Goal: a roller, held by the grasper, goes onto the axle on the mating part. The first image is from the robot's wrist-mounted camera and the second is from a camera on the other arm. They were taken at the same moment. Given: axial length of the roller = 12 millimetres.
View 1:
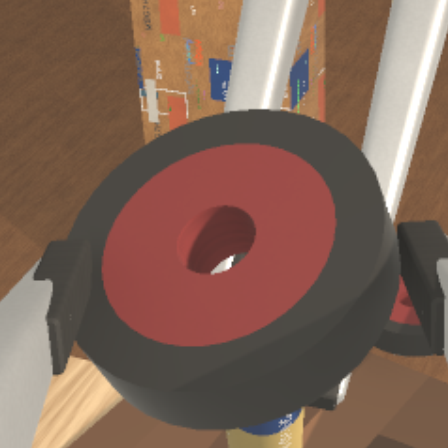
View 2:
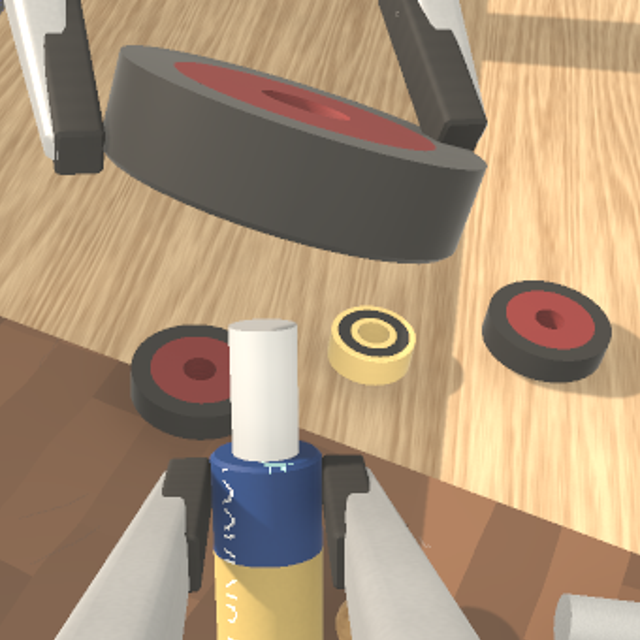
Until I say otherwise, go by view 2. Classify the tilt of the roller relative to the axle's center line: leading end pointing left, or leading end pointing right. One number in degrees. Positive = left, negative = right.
18
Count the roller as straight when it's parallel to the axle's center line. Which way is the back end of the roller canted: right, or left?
It's canted right.
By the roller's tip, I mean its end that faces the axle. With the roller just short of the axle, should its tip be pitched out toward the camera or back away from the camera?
Out toward the camera
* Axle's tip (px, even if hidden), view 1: (259, 332)
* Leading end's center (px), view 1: (241, 285)
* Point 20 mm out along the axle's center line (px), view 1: (257, 283)
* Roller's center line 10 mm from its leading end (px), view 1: (220, 246)
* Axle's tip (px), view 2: (262, 325)
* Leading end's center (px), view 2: (278, 196)
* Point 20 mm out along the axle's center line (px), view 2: (258, 172)
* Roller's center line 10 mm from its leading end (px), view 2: (301, 119)
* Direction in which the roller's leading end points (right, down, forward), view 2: [-0.28, 0.87, 0.41]
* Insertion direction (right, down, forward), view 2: [0.03, 0.95, 0.31]
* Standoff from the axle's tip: 17.0 mm
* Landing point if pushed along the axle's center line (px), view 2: (281, 325)
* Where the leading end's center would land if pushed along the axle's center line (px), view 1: (245, 326)
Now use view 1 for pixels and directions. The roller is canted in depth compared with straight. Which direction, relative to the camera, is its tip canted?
Toward the camera
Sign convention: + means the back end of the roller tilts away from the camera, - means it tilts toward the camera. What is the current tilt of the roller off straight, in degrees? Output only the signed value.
+12
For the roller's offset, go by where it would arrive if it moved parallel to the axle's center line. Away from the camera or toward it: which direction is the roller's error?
Away from the camera.
